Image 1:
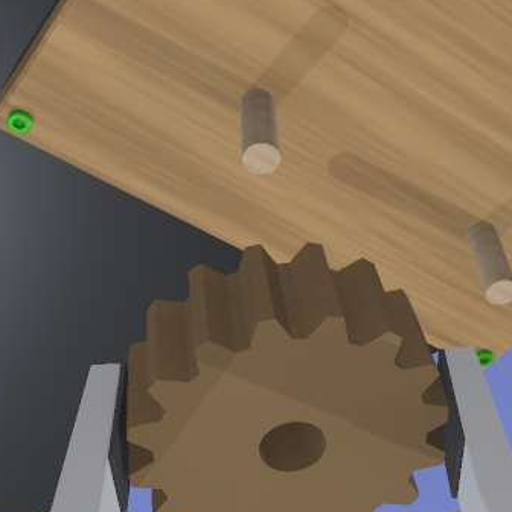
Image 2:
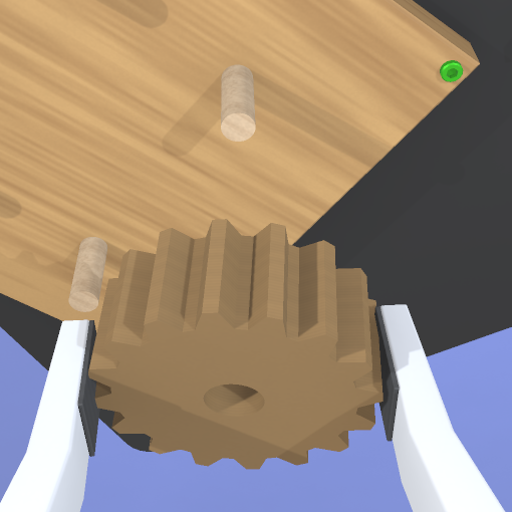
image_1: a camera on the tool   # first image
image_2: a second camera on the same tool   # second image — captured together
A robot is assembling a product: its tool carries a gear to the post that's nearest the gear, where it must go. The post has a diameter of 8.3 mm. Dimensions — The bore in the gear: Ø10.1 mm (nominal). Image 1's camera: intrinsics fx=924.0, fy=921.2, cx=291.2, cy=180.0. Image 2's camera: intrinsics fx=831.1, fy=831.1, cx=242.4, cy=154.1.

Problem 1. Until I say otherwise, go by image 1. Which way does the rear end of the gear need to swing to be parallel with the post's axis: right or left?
left

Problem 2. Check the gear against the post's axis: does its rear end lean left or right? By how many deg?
4° right
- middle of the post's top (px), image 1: (261, 159)
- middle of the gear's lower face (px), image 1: (277, 365)
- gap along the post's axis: 58.4 mm
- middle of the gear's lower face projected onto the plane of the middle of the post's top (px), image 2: (237, 126)
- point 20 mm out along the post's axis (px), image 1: (265, 217)

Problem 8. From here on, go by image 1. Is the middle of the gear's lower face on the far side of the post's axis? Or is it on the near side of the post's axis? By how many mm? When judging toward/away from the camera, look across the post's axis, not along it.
0.3 mm to the far side
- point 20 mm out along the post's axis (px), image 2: (239, 179)
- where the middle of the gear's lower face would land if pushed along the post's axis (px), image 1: (262, 160)
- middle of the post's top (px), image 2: (238, 127)
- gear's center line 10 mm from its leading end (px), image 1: (285, 407)
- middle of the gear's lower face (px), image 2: (240, 309)
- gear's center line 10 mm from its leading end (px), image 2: (237, 357)

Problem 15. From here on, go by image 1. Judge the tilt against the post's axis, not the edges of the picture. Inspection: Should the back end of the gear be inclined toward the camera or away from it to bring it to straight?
The back end should be inclined 7° away from the camera.
